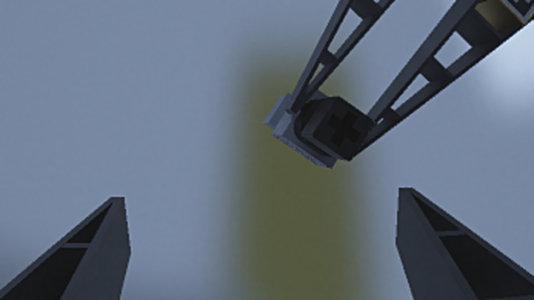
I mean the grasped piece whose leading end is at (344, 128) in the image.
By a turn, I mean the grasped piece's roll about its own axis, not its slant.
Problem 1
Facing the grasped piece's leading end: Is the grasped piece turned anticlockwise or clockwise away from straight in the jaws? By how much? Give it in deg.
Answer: 7° anticlockwise

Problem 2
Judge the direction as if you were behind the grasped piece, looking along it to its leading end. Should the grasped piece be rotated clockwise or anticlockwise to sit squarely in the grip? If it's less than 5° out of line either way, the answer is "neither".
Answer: anticlockwise

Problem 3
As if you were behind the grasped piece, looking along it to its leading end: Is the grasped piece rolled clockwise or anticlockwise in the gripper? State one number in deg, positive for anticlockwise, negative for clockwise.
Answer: -7
